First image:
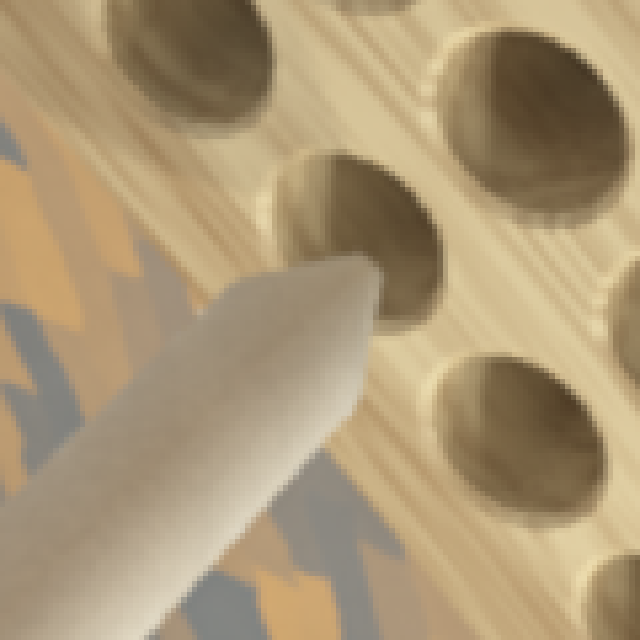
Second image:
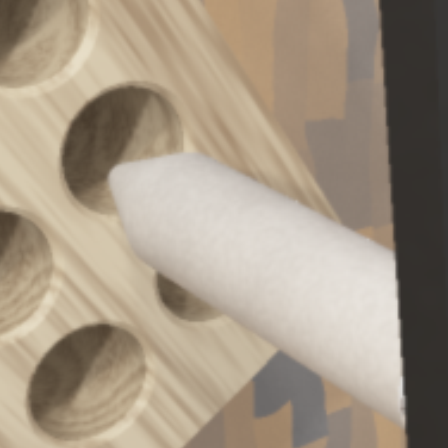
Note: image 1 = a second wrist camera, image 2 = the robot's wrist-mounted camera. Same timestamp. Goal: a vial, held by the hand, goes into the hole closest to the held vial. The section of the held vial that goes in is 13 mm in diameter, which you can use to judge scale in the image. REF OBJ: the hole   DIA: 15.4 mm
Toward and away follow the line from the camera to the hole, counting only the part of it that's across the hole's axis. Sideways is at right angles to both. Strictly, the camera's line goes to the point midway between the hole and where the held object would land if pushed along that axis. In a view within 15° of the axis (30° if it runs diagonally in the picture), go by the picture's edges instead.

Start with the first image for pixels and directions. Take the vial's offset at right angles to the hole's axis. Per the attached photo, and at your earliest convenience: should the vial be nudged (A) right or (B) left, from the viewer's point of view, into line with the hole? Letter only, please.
B
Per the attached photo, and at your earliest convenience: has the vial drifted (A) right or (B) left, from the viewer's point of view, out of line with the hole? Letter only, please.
A
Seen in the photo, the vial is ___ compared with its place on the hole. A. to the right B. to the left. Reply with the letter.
A
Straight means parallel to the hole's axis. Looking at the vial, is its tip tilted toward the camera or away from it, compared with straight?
toward
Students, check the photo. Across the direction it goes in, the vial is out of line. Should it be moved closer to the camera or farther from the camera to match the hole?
Farther
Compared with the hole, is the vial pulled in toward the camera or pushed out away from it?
Pulled in
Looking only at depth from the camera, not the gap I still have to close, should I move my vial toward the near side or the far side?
Toward the far side.
